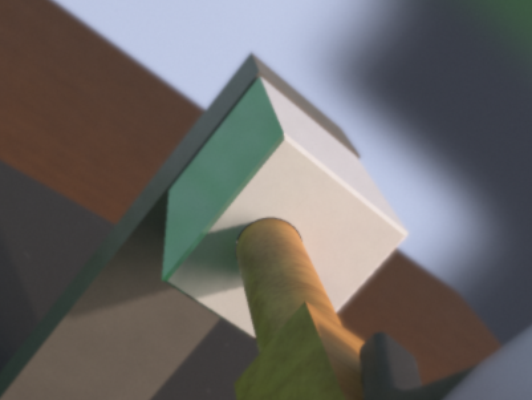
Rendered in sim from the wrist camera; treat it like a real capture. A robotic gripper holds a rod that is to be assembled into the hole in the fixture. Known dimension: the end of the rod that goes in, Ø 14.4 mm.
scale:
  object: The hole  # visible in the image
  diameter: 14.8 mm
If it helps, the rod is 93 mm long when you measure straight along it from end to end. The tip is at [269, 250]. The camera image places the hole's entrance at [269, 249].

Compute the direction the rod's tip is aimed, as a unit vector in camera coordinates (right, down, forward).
[-0.19, -0.41, 0.89]
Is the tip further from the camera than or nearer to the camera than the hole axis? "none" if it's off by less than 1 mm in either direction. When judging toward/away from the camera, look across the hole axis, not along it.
none
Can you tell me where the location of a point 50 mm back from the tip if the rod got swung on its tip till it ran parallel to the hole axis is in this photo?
[299, 380]
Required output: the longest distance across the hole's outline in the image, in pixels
68 px
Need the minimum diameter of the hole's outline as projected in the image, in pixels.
62 px
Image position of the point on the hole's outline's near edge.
[262, 218]
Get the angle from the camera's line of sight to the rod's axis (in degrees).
23°
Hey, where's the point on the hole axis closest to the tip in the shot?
[269, 250]
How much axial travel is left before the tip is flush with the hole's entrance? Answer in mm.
1 mm
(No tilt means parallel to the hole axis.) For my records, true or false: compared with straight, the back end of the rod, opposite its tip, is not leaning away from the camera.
True
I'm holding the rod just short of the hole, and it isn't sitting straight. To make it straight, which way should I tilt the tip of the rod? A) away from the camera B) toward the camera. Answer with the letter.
B
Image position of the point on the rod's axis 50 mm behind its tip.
[310, 367]
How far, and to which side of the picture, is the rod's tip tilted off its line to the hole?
3° to the left
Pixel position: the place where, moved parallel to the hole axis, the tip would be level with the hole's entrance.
[269, 249]
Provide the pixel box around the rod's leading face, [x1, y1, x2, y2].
[235, 218, 302, 280]
